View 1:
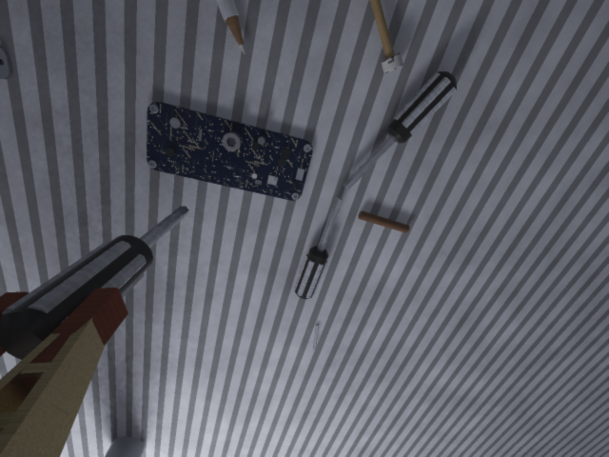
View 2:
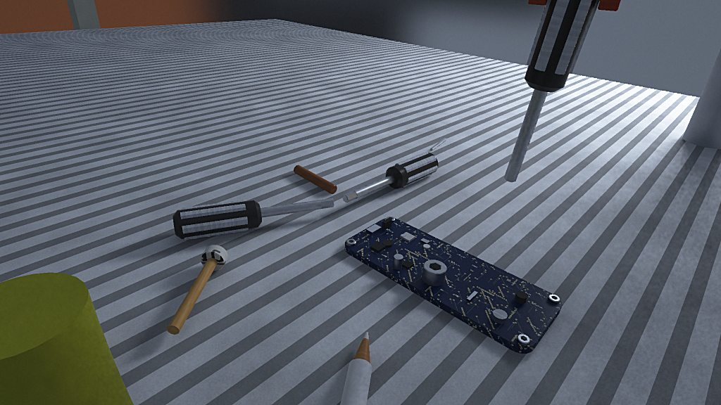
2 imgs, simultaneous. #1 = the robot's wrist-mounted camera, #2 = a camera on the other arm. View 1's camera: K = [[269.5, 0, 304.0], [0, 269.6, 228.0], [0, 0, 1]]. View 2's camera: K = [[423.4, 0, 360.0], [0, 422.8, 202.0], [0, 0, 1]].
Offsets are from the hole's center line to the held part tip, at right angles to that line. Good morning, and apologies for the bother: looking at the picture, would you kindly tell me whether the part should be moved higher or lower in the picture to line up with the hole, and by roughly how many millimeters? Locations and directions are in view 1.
Higher, by 36.4 mm
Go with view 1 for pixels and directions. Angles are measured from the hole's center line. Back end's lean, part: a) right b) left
b
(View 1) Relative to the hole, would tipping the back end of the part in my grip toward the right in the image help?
Yes
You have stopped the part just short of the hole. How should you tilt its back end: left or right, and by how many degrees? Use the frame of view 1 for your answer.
Right, 4.9°
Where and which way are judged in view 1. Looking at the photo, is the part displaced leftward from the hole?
Yes
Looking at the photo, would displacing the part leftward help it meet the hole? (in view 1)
No
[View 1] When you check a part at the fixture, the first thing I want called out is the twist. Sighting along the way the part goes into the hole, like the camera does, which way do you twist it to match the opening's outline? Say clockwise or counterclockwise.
clockwise
